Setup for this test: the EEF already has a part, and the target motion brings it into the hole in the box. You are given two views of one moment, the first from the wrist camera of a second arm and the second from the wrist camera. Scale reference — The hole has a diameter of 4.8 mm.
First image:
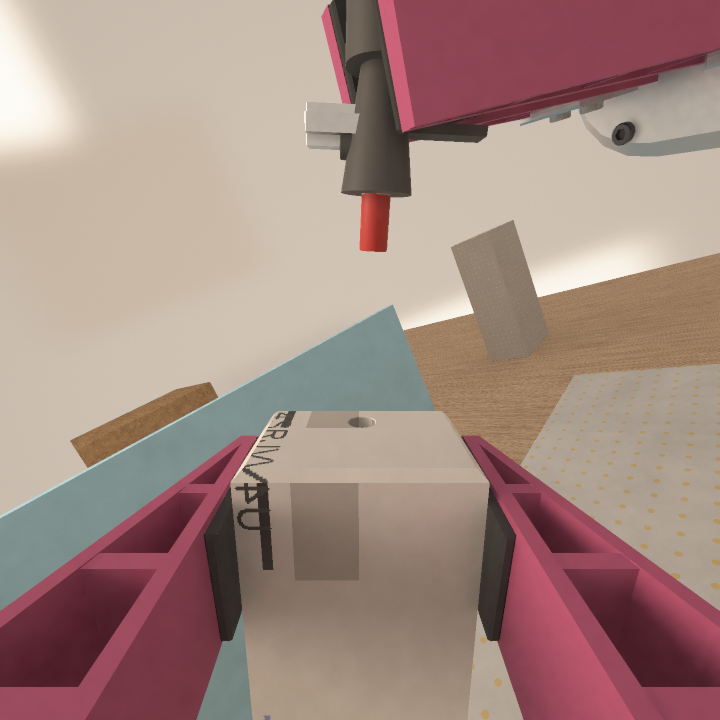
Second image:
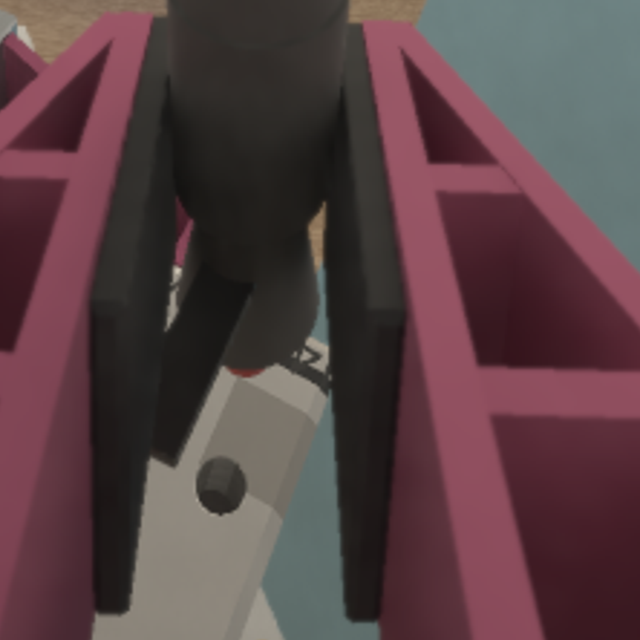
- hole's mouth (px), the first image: [361, 421]
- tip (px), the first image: [373, 250]
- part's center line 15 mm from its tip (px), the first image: [379, 140]
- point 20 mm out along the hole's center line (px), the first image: [362, 309]
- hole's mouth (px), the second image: [221, 485]
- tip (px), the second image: [246, 349]
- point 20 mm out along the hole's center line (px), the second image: [252, 390]
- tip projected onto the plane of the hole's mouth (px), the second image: [201, 497]
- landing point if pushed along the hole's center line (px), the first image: [371, 424]
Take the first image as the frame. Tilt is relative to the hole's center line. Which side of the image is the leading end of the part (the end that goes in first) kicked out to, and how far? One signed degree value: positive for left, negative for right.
3°
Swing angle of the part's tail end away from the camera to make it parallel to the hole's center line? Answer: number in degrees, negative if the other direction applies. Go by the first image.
7
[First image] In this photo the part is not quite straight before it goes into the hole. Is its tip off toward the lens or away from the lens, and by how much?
Away from the lens, 7°
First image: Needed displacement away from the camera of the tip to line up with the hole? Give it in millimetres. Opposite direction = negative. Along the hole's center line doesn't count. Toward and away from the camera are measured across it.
1.3
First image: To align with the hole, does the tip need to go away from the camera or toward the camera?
away
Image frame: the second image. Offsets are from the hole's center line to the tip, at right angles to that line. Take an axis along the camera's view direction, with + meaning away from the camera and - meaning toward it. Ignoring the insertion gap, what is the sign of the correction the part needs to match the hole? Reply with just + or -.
+
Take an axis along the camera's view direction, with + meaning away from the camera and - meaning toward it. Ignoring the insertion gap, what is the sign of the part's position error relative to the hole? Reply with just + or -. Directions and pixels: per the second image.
-
